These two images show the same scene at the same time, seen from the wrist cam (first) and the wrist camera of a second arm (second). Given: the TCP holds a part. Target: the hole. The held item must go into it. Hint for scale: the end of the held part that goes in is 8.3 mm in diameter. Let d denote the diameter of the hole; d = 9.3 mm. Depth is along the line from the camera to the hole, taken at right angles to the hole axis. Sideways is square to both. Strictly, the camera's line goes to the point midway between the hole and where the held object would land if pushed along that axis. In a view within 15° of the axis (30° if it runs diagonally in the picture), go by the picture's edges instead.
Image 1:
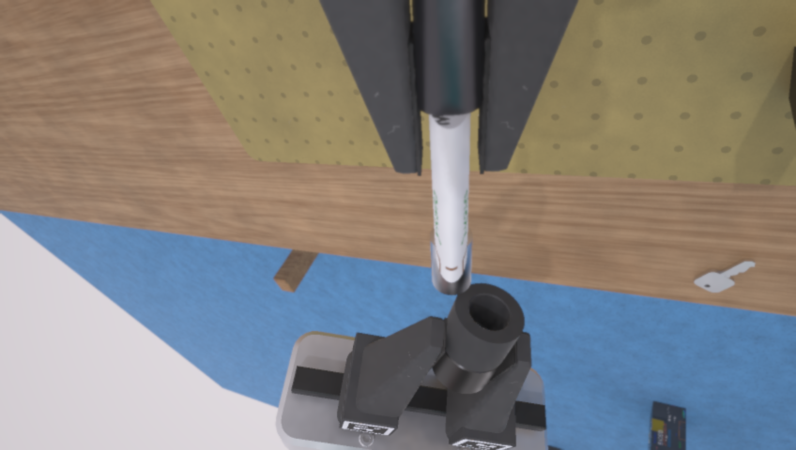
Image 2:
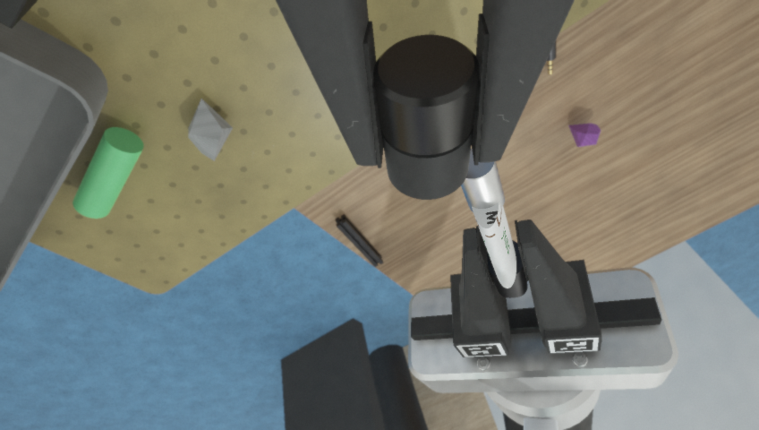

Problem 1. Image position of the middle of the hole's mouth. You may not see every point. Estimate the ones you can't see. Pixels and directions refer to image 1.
(489, 311)

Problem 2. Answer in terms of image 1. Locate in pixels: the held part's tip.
(451, 280)

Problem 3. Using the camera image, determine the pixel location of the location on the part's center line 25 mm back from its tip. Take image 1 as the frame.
(450, 192)

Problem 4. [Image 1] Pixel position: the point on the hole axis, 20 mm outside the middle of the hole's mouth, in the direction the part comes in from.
(523, 250)

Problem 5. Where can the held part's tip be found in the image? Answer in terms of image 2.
(474, 163)

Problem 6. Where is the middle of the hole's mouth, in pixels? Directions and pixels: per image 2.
(427, 166)

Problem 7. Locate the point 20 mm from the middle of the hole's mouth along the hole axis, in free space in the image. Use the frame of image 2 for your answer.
(428, 219)

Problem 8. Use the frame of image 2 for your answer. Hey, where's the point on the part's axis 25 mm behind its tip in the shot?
(493, 224)

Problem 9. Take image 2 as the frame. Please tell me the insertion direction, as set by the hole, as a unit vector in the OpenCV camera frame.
[-0.10, -0.53, -0.84]

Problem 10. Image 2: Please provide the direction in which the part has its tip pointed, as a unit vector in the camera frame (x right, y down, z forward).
[-0.36, -0.52, -0.77]

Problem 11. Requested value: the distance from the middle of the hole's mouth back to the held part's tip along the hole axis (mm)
3.8

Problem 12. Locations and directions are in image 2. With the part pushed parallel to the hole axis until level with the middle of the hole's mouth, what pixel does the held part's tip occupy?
(476, 150)

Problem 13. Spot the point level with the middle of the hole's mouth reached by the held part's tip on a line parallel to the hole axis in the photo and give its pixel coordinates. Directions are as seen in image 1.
(447, 291)

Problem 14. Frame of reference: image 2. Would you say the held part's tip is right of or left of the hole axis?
right

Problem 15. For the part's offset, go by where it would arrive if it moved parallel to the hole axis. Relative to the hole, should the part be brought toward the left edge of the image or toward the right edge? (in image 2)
It should be brought toward the left edge.

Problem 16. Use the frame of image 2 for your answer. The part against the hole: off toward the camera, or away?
away

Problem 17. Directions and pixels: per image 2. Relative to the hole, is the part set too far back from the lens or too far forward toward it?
Too far back from the lens, 4.3 mm.

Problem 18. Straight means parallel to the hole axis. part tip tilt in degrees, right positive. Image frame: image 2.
-15

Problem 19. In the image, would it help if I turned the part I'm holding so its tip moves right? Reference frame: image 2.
Yes
